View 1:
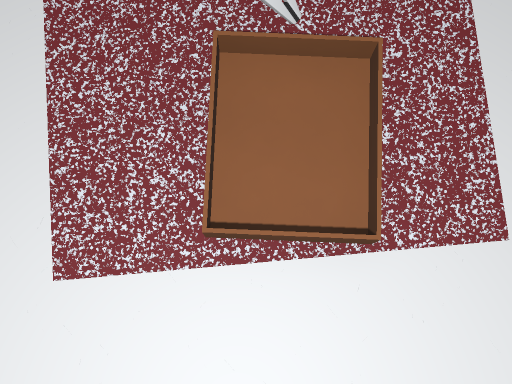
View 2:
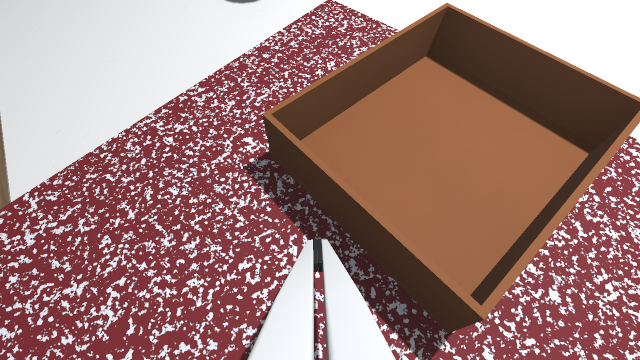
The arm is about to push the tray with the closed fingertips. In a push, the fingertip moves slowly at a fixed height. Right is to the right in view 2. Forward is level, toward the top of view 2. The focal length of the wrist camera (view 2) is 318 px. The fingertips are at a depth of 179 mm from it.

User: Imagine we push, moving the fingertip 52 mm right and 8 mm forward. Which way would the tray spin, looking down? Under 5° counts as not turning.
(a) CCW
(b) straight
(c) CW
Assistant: a
